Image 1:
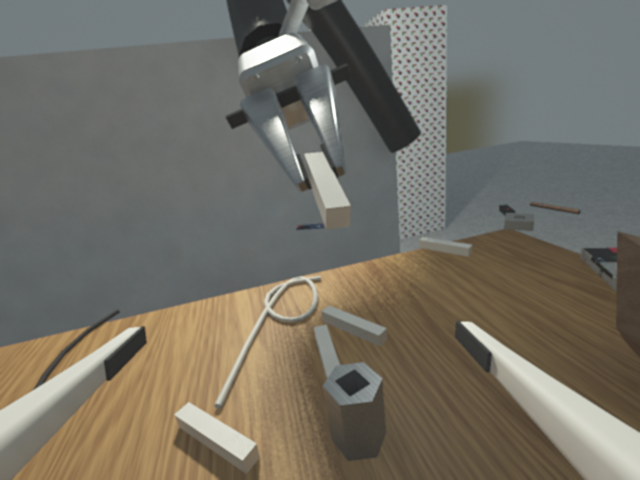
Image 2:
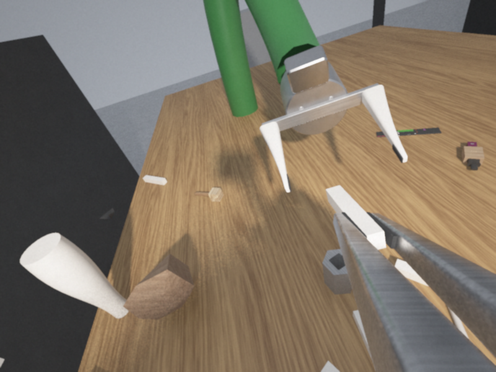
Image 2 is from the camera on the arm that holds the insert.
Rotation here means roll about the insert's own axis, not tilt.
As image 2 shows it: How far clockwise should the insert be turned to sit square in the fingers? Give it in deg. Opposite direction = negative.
18
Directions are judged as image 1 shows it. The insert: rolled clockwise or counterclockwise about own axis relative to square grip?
clockwise
